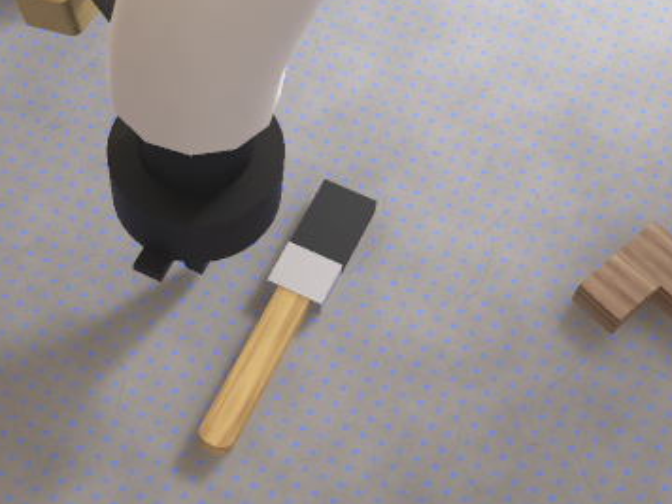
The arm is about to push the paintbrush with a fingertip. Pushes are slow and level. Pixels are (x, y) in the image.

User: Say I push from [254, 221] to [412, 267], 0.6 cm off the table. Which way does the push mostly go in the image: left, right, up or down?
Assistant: right

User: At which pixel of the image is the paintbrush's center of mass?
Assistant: [291, 301]

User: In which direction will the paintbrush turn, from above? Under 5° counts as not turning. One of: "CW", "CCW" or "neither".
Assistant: CW
